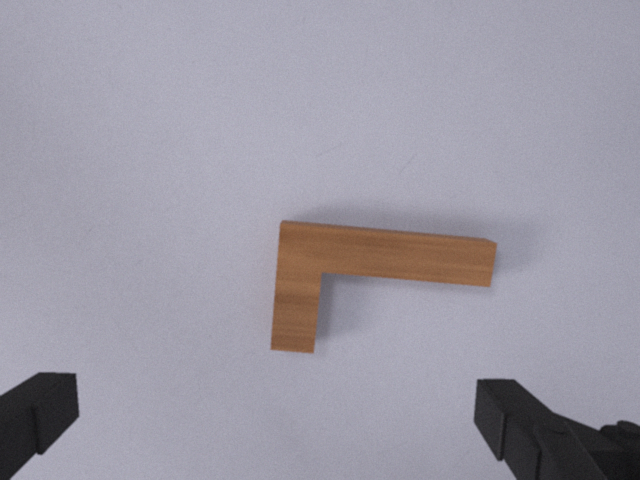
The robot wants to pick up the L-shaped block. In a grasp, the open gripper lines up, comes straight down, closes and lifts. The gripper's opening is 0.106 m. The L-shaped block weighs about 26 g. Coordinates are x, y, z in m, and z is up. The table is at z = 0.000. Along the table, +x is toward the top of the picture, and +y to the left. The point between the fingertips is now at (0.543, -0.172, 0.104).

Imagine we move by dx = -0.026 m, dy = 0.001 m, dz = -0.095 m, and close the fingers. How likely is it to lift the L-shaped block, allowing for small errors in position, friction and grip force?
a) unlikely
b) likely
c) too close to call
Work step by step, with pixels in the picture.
Open fingertips: (187, 343) and (400, 346)
Their height above the table: 0.009 m
Way in: clear.
The fingers overlap it by 0.005 m from their tips.
Width at the pads: 0.021 m
Once gripped, the pads press on it head-on.
Weight: about 26 g
Center of mass: (358, 268), 0.049 m horizontally from the middle of where it's gripped
The pads can hold that.
Answer: b
